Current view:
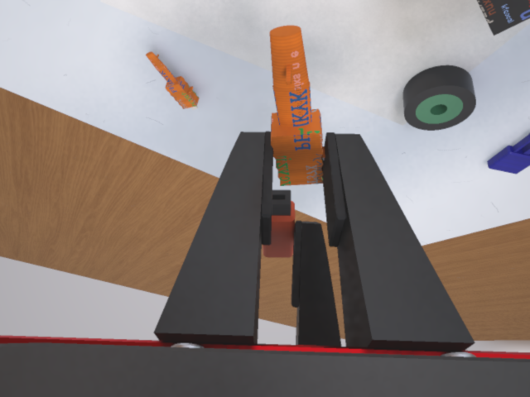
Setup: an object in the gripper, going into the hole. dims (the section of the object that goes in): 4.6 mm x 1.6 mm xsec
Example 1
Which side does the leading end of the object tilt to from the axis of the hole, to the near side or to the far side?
far side
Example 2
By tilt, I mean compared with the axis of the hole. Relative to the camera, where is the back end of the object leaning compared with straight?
Toward the camera
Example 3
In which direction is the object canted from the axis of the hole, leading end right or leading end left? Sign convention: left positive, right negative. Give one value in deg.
-6.0
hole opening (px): (277, 196)
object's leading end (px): (302, 182)
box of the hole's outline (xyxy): [269, 194, 285, 199]
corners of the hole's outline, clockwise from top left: (269, 194), (285, 194), (285, 199), (269, 199)
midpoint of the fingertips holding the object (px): (298, 147)
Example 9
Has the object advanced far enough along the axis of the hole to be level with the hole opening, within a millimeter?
no
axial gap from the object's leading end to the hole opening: 7.3 mm
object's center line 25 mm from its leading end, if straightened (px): (306, 119)
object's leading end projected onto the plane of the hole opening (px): (300, 197)
